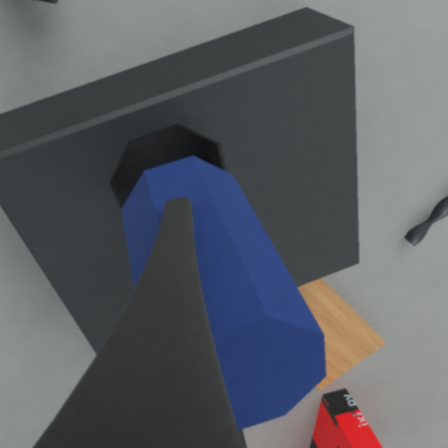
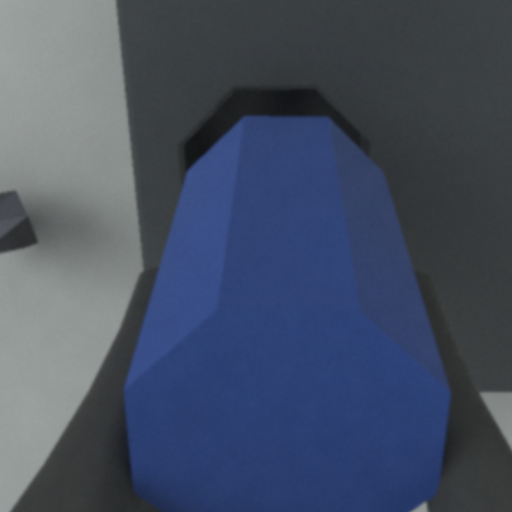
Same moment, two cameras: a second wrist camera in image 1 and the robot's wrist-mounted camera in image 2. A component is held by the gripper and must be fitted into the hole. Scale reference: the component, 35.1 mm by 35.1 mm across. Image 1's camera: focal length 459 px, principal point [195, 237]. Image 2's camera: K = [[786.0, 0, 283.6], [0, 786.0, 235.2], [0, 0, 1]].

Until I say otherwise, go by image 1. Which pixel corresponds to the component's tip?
[182, 211]

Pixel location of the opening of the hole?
[170, 183]

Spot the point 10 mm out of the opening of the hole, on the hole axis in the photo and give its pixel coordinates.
[177, 199]

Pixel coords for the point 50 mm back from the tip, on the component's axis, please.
[226, 334]

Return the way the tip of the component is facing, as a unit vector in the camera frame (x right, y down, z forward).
[-0.22, -0.59, 0.77]

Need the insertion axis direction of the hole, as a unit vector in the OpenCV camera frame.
[-0.26, -0.57, 0.78]

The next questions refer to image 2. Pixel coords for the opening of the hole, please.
[277, 181]

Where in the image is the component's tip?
[285, 208]

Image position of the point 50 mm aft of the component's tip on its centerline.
[286, 374]

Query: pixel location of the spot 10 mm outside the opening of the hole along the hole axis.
[276, 199]

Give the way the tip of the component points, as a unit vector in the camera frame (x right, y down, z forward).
[0.00, -0.45, 0.89]

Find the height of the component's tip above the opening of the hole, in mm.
14.7 mm

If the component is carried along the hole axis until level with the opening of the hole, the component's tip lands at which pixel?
[285, 181]

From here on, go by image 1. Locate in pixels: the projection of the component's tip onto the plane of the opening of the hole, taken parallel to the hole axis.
[172, 188]

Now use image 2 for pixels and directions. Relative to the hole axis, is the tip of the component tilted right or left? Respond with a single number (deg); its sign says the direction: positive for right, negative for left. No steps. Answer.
-0.6

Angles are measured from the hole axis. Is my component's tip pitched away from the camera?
No.

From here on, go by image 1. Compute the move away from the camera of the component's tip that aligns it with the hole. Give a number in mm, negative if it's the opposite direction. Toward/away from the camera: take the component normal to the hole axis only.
-1.7

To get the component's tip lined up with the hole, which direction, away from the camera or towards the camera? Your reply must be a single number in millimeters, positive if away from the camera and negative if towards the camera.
-1.7
